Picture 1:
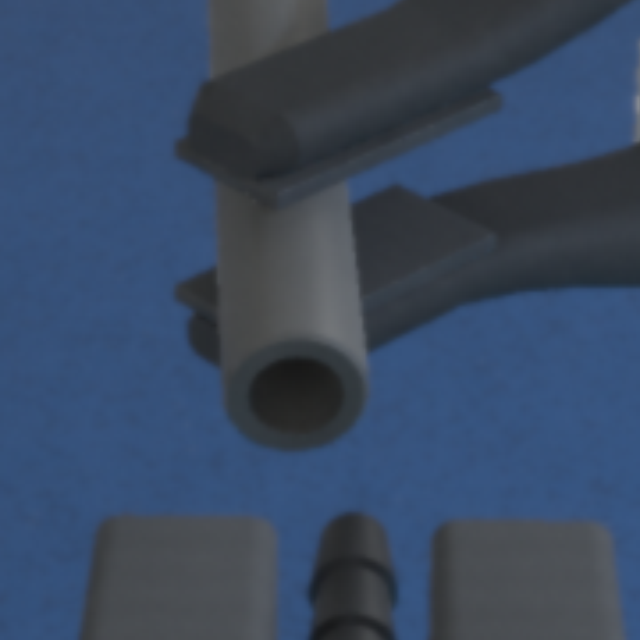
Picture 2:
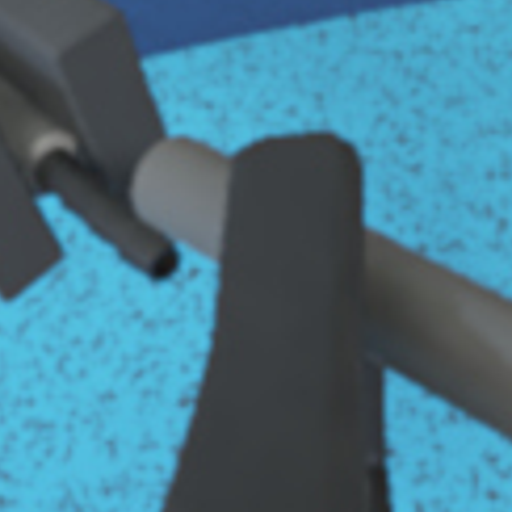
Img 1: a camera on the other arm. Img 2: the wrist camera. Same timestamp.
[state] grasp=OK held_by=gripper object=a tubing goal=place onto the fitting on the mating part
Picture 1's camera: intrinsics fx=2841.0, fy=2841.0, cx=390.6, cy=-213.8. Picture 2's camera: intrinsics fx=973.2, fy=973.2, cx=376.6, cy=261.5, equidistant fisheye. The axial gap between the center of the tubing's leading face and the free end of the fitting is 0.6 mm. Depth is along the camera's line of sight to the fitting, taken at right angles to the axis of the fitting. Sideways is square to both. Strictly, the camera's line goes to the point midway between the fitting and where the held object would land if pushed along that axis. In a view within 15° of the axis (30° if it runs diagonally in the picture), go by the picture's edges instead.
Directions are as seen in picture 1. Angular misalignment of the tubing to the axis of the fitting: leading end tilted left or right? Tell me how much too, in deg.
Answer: 4.3° right
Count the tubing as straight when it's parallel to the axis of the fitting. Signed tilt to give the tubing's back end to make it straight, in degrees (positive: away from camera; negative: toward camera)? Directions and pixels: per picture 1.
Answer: +4.7°
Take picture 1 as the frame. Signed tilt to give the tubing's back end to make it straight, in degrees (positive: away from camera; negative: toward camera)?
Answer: +4.7°
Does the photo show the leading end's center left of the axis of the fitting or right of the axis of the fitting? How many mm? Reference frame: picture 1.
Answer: 3.6 mm left
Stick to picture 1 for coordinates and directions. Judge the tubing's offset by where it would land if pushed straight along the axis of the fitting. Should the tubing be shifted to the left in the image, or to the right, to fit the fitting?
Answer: It should be shifted to the right.
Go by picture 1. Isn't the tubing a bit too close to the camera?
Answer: Yes
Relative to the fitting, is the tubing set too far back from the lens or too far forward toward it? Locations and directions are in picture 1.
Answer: Too far forward toward the lens, 9.3 mm.
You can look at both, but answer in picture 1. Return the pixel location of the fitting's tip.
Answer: (353, 541)
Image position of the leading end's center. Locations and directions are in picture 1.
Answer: (296, 396)
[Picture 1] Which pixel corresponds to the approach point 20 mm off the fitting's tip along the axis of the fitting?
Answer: (356, 356)
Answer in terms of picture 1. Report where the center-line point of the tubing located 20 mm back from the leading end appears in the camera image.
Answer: (281, 201)
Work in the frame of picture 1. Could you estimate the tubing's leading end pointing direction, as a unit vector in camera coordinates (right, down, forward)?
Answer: [0.08, 0.43, -0.90]
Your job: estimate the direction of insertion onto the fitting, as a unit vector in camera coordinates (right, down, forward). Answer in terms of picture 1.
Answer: [0.00, 0.35, -0.94]
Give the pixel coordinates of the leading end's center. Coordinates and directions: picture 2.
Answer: (169, 179)
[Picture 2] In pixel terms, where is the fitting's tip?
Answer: (165, 265)
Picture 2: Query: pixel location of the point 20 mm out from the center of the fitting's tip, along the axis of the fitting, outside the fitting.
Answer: (308, 385)
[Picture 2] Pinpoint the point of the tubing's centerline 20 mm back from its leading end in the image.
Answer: (333, 271)
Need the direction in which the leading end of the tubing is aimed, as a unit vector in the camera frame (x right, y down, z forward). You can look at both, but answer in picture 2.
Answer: [-0.75, -0.40, 0.53]
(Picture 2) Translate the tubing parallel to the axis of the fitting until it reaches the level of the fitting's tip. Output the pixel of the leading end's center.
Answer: (165, 176)
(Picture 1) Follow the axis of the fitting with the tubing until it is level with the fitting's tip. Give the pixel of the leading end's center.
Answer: (295, 401)
